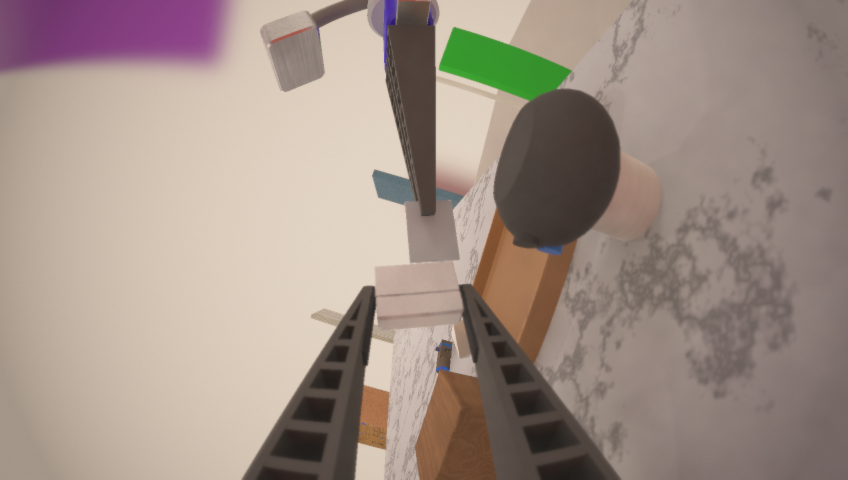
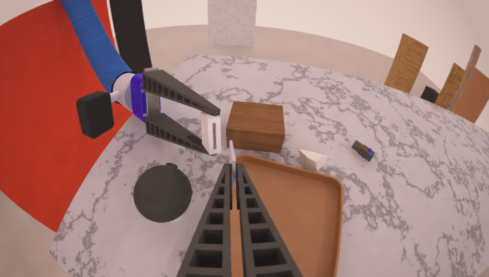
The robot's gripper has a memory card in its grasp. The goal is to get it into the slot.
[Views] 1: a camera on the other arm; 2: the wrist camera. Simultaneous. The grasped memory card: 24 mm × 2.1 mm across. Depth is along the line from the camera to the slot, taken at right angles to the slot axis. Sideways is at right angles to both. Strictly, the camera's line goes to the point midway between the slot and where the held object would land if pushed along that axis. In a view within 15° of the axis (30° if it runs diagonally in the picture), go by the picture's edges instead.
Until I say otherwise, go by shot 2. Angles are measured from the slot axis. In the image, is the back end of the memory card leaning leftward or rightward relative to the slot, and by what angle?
Leftward, 16.1°
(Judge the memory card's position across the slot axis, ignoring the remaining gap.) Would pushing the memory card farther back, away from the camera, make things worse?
Yes
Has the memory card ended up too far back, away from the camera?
Yes
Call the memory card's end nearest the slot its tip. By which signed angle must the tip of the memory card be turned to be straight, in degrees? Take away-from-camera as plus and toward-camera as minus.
-11.6°
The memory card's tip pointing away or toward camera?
away
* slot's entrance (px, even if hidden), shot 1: (413, 271)
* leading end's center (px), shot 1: (434, 261)
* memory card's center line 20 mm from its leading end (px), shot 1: (430, 222)
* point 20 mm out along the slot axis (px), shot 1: (408, 236)
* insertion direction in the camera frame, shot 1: [0.14, 0.75, -0.65]
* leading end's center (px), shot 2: (230, 153)
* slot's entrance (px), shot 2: (214, 136)
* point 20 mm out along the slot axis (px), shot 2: (223, 146)
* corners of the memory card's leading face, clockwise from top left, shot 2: (229, 140), (232, 140), (231, 165), (229, 165)
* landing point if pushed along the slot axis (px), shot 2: (225, 147)
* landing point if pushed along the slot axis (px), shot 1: (438, 282)
